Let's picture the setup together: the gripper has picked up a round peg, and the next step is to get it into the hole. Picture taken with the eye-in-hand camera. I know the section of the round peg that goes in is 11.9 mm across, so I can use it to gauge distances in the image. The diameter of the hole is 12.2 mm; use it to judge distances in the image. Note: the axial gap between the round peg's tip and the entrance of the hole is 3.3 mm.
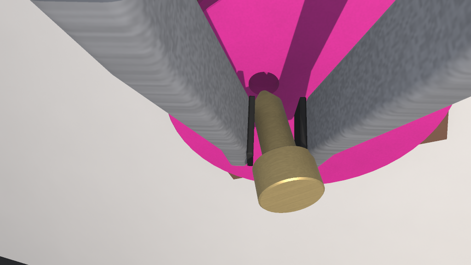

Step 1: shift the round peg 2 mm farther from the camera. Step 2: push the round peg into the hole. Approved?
No. That move goes the wrong way. Tilt the round peg's rear end 11° left, pivoting on its tip. Move the round peg 2 mm closer to the camera. Then guide it straight in.

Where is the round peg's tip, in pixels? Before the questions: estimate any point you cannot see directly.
(263, 94)

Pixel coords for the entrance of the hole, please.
(263, 84)

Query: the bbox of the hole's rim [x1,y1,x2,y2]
[248, 71, 279, 95]

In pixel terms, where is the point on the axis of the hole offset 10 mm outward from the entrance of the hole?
(263, 101)

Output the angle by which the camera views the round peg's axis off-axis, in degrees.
44

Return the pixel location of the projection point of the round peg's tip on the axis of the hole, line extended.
(263, 89)

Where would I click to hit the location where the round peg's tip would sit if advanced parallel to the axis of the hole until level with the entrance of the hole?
(263, 88)

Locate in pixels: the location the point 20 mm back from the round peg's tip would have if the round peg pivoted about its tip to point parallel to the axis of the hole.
(263, 131)
